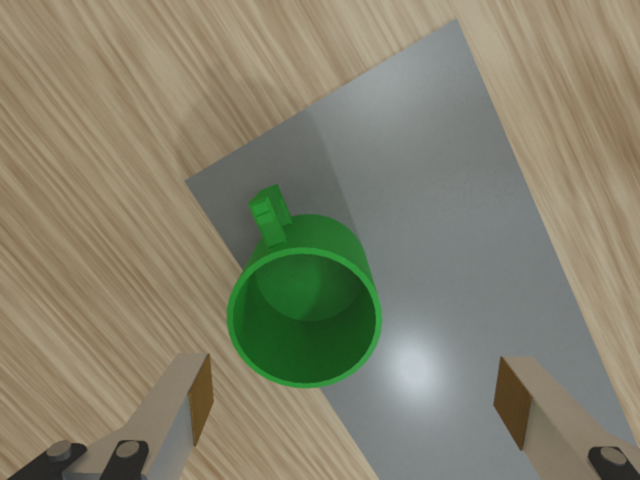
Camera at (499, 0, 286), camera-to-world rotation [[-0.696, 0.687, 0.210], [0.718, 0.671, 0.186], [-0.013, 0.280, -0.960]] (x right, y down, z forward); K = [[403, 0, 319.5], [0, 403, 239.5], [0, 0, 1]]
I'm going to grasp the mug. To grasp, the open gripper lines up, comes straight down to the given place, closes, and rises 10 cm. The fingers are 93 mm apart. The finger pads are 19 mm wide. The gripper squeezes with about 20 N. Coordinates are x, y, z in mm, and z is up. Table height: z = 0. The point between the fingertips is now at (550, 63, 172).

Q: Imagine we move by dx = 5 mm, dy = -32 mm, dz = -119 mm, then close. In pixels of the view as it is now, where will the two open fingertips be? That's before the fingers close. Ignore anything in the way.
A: (220, 229) and (375, 230)

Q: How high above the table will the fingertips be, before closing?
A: 53 mm

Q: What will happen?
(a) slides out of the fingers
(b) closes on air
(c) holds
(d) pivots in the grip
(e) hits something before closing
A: c

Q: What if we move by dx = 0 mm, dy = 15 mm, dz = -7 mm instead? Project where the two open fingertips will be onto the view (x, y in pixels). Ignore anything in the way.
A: (250, 392) and (516, 395)
